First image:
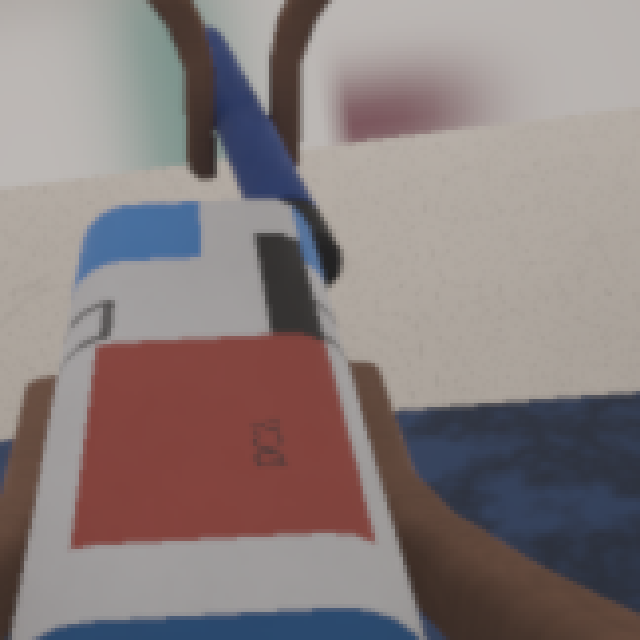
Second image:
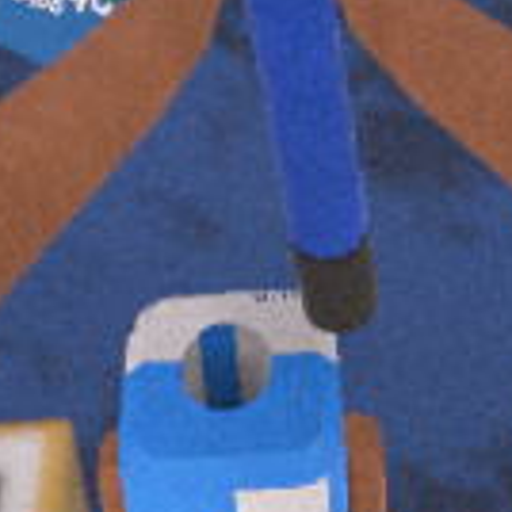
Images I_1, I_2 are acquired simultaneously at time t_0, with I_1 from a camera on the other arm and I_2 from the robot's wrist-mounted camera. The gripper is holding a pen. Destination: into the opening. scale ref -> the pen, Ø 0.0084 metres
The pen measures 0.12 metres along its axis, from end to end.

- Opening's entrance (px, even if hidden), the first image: (195, 295)
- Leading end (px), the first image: (308, 267)
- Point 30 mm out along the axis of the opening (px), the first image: (190, 192)
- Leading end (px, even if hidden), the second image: (341, 304)
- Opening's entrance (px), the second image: (226, 364)
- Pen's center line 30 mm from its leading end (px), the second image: (304, 88)
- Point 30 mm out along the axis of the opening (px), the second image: (204, 156)
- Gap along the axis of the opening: 7 mm
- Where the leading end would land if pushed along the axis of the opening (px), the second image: (343, 350)
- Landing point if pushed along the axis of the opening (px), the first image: (316, 296)

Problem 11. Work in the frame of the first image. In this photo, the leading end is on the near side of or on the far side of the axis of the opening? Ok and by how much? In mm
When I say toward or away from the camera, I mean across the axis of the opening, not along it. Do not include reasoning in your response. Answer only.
Far side, 2 mm

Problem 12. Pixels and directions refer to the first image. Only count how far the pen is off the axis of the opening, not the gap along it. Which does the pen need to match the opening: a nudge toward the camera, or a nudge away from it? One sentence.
It needs a nudge toward the camera.

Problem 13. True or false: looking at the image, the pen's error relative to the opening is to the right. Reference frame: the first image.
True

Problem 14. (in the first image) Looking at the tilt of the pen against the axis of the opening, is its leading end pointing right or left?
Right

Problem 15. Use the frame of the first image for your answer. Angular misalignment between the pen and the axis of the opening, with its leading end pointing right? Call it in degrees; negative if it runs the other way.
4.9
